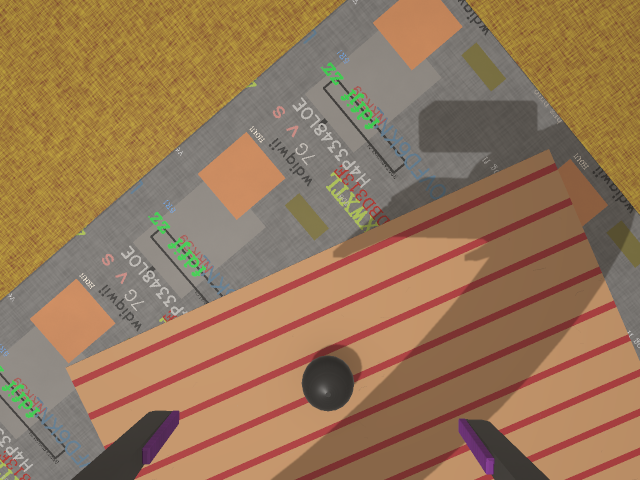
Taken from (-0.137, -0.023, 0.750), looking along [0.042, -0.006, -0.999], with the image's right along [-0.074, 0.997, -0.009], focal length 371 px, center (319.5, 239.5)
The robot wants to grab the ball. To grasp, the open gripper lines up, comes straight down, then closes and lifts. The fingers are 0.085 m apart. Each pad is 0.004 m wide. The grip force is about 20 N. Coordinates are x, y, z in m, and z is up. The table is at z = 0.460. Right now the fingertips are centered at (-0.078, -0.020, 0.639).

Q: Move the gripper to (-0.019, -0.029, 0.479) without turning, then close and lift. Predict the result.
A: It's held firmly, and lifts cleanly.
